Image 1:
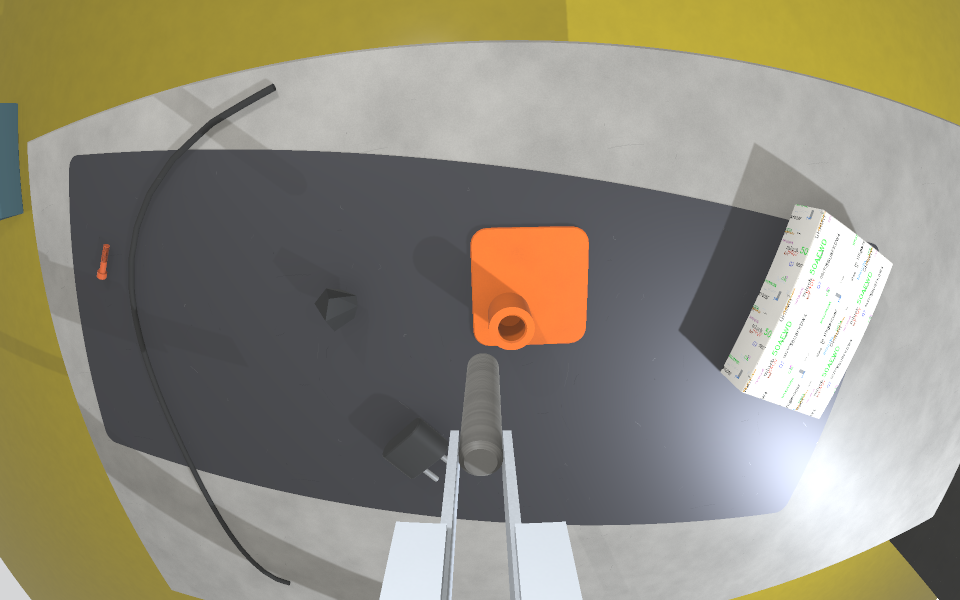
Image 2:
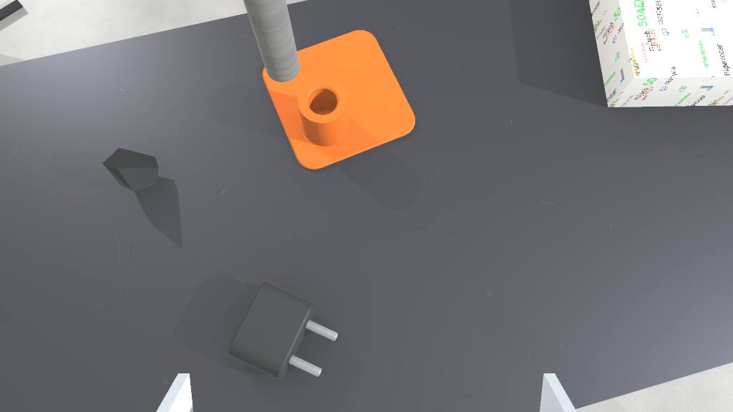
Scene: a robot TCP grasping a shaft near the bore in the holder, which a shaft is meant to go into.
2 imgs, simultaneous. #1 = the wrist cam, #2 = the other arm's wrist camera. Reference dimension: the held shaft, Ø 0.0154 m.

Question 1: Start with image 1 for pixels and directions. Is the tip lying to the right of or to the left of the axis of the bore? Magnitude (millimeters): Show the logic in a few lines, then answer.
Tip at (483, 365), bore at (511, 328)
Gap along the axis ≈ 44.3 mm
Pushed straight in, it lands at (482, 333)
Its miss has a component of 29.4 px to the left
Scale that way ≈ 1.72 px/mm
Offset = 29.4 / 1.72 = 17.1 mm
Answer: 17.1 mm left

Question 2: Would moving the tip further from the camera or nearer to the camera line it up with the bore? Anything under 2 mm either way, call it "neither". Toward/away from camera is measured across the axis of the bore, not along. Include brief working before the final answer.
Image 1: tip at (483, 365), bore at (511, 328)
Image 2: tip at (283, 69), bore at (322, 100)
Let g be the gap along the axis, d the offset away from image 1's camera, and s the offset to the right in image 1
s ≈ -17.1 mm
In image 1 it looks 15.4 mm out along the axis: 0.36 g + 0.93 d + 0.09 s = 15.4
In image 2 it looks 15.7 mm out along the axis: 0.49 g - 0.82 d + 0.29 s = 15.7
Solving: g = 44.1 mm, d = 1.1 mm
Answer: neither

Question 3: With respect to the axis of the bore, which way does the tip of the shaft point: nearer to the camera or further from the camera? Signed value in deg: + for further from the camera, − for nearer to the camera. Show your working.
Tip at (483, 365)
50 mm back along its center line: (481, 419)
If it were straight, that would be at (483, 419)
The difference has a component of 0.7 px nearer to the camera
At about 2.15 px/mm, that's 0.7 / 2.15 = 0.3 mm
Its back end leans asin(0.3 / 50) = 0° that way
Answer: 0
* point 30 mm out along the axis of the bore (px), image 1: (515, 349)
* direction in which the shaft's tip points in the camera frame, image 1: [0.02, -0.28, 0.96]
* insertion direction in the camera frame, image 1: [0.00, -0.28, 0.96]
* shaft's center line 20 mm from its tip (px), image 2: (276, 43)
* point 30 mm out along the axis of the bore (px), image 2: (318, 70)
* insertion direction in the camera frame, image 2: [-0.01, 0.31, 0.95]
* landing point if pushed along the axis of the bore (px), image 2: (294, 115)
